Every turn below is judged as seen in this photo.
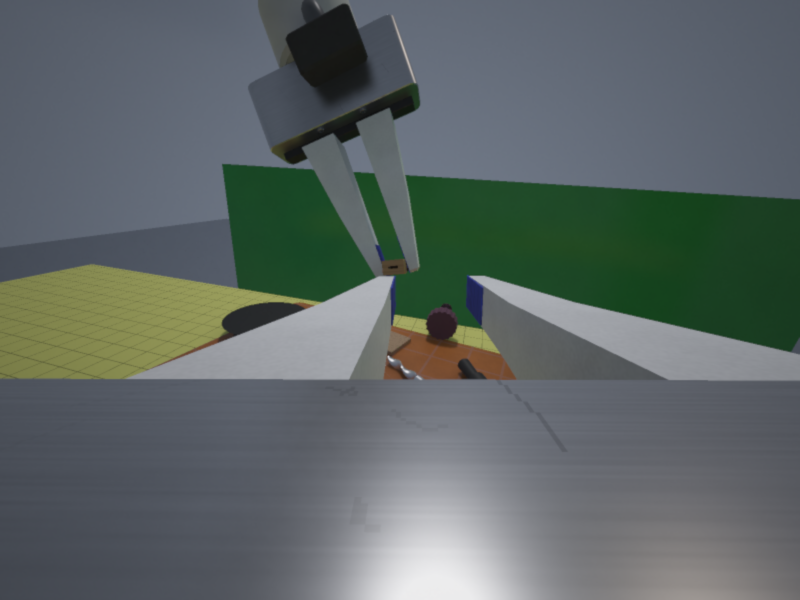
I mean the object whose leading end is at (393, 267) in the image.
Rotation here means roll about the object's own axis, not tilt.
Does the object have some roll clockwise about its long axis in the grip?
yes
